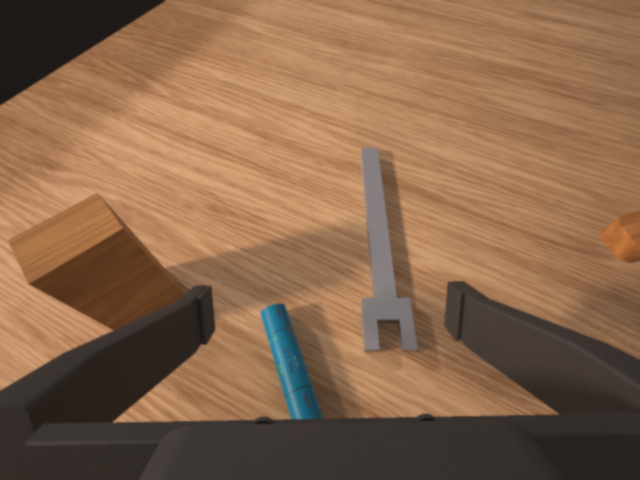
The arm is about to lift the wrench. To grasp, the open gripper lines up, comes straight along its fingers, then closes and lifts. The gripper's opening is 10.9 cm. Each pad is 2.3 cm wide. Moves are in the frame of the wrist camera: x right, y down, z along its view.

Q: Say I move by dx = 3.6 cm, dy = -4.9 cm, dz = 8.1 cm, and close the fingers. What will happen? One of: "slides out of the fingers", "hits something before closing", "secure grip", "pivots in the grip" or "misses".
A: secure grip

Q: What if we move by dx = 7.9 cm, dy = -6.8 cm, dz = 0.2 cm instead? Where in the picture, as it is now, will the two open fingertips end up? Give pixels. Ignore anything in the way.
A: [382, 164] and [610, 161]

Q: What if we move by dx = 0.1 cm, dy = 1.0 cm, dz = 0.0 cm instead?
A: [215, 329] and [447, 325]

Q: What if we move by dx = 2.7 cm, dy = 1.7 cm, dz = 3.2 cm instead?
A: [279, 327] and [472, 323]

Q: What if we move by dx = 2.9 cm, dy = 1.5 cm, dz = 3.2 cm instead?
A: [282, 322] and [474, 319]

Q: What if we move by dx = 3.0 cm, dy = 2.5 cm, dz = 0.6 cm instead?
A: [278, 357] and [501, 353]

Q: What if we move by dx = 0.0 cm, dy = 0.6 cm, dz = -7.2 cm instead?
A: [123, 388] and [551, 380]

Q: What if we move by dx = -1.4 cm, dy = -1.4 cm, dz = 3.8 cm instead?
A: [211, 271] and [397, 268]
